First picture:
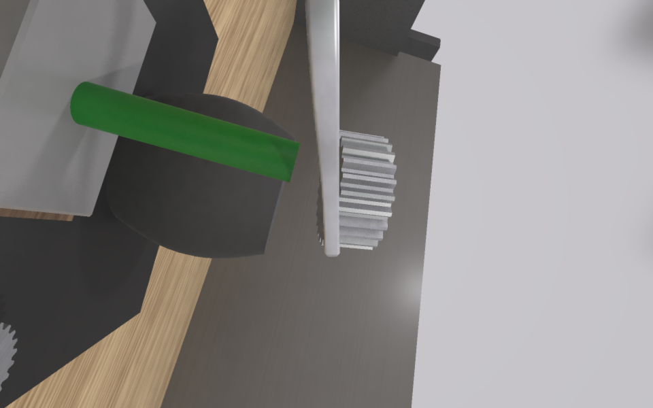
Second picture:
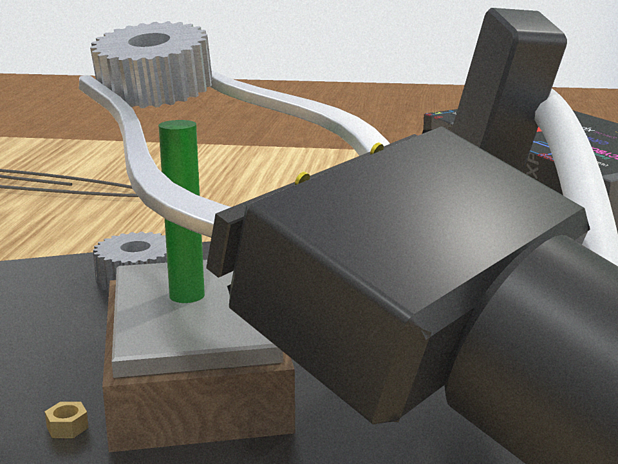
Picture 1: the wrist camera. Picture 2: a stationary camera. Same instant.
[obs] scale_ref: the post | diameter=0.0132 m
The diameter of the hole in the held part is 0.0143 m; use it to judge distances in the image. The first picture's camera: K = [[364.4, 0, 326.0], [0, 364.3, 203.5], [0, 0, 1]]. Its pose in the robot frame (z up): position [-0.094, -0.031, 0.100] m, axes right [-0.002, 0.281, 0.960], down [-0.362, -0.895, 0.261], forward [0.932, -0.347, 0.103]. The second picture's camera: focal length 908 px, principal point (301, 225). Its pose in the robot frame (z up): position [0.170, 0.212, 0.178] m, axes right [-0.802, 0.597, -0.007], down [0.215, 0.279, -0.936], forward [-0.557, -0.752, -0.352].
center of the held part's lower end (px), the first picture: (328, 187)
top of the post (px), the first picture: (294, 162)
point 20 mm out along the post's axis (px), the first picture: (353, 179)
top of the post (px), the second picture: (177, 124)
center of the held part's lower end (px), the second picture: (155, 85)
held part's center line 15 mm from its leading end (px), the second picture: (149, 44)
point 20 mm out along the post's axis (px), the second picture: (174, 67)
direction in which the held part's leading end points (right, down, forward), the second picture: [0.06, 0.86, 0.50]
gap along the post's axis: 13.1 mm
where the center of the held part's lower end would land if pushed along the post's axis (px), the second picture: (158, 122)
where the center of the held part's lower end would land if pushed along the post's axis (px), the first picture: (290, 177)
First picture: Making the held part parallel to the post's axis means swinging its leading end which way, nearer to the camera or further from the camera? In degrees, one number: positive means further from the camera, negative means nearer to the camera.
6
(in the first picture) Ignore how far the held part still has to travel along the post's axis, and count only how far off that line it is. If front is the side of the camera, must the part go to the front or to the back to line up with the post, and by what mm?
To the front, 5.8 mm.
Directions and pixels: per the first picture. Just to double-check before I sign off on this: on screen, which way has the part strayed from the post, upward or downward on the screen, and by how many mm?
Downward, 5.0 mm
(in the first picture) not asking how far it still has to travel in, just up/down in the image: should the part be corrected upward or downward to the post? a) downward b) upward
b
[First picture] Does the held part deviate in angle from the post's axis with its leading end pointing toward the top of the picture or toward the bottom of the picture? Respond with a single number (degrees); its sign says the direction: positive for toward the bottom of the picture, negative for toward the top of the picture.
8
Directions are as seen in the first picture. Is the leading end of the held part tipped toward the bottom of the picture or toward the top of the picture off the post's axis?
down
